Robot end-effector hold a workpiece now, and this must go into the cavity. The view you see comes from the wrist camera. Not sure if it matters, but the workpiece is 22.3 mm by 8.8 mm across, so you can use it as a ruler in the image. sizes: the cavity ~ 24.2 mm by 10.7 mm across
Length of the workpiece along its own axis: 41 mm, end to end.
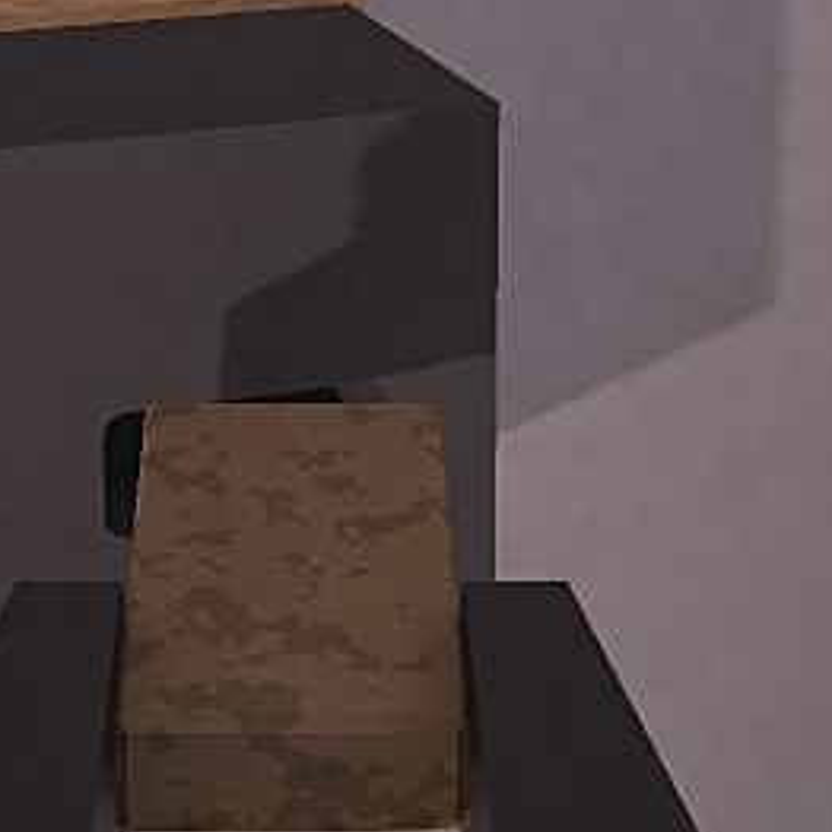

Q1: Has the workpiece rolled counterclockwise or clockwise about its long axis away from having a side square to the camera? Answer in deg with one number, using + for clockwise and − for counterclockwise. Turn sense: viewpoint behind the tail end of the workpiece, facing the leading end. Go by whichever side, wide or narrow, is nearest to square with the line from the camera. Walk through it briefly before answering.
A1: Across its leading end, its midline runs from (158, 448) to (426, 448)
Square to the camera, that would run from (158, 448) to (426, 448)
So it's rolled about 0°
Answer: 0
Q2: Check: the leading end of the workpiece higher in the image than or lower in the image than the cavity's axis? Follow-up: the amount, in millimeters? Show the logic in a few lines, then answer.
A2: Leading end at (292, 448), cavity at (248, 459)
Gap along the axis ≈ 11.3 mm
Pushed straight in, it lands at (248, 396)
Its miss has a component of 63.5 px toward the top of the picture
Scale that way ≈ 11.66 px/mm
Offset = 63.5 / 11.66 = 5.4 mm
Answer: Higher, 5.4 mm
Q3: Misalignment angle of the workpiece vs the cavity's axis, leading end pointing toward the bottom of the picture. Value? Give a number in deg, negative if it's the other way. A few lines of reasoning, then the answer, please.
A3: Leading end at (292, 448)
30 mm back along its center line: (292, 676)
If it were straight, that would be at (431, 614)
The difference has a component of 53.4 px toward the bottom of the picture
At about 13.97 px/mm, that's 53.4 / 13.97 = 3.8 mm
Its tail end leans asin(3.8 / 30) = 7° that way, so its leading end points toward the top of the picture
Answer: -7
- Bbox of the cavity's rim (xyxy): [102, 379, 389, 541]
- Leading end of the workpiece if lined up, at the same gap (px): (292, 514)
